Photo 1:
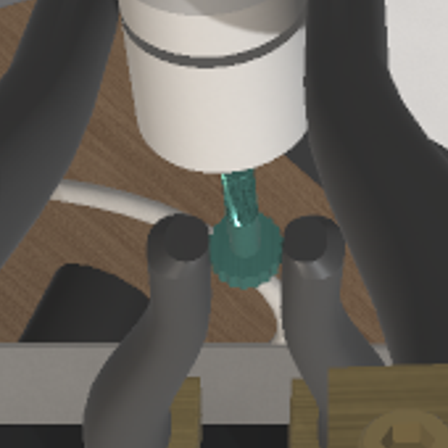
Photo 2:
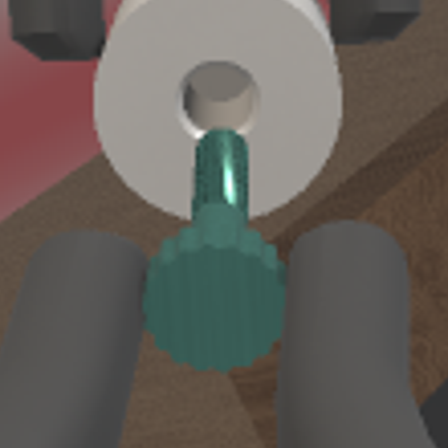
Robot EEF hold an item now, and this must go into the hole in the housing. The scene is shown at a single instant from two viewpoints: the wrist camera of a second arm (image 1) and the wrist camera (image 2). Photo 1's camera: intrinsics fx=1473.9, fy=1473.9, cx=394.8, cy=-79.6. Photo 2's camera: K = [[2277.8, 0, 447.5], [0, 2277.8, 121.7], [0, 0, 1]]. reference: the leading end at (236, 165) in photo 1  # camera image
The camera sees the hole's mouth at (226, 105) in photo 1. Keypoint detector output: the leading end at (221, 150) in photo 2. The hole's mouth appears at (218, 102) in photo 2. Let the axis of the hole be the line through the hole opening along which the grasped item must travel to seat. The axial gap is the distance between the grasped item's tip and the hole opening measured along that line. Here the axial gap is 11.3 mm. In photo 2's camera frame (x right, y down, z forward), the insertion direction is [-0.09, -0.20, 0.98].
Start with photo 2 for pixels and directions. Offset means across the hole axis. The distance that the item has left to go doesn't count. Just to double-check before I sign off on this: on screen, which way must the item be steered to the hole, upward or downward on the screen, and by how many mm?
Upward, 1.4 mm

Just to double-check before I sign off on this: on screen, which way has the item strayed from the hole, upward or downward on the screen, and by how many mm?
Downward, 1.4 mm

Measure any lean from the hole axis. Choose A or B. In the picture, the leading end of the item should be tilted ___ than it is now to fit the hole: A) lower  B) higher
A

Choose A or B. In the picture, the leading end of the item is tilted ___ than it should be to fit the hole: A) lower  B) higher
B
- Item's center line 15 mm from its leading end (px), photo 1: (243, 223)
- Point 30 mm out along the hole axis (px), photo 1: (243, 276)
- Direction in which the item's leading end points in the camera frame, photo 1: [0.03, -0.62, -0.79]
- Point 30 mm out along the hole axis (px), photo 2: (212, 190)
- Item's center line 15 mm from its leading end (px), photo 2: (218, 245)
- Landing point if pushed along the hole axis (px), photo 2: (223, 119)
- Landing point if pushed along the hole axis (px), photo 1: (229, 96)
